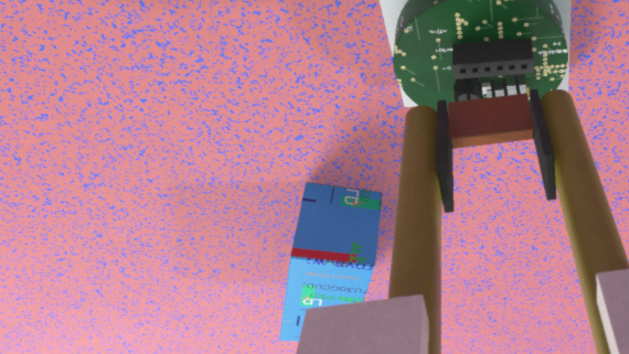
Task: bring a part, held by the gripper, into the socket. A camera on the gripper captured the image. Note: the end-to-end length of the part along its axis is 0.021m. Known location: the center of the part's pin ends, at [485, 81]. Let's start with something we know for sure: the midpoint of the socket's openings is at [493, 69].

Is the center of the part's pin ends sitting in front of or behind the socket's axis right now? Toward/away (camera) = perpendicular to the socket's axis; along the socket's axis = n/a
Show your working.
Leading end at [485, 81], socket at [493, 69]
Gap along the axis ≈ 2.0 mm
Pushed straight in, it lands at [485, 77]
Its miss has a component of 7.5 px away from the viewer
Scale that way ≈ 2.54 px/mm
Offset = 7.5 / 2.54 = 3.0 mm
Answer: Behind
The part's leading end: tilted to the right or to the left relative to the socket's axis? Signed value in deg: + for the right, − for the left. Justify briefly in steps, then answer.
Leading end at [485, 81]
20 mm back along its center line: [492, 135]
If it were straight, that would be at [488, 134]
The difference has a component of 3.4 px to the right
At about 3.79 px/mm, that's 3.4 / 3.79 = 0.9 mm
Its rear end leans asin(0.9 / 20) = 3° that way, so its leading end points to the left
Answer: -3
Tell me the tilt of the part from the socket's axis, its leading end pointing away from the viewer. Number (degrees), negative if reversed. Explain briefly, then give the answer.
If it were straight, the part would be seen about 44° from end-on
It's seen about 45° from end-on
Its rear end leans 45 - 44 = 1° away from the viewer, so its leading end points toward the viewer
Answer: -1
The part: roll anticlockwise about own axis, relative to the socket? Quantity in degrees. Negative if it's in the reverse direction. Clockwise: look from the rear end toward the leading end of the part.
+1
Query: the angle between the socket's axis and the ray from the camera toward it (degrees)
43
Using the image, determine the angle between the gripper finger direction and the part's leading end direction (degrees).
15
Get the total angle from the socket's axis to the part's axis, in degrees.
3
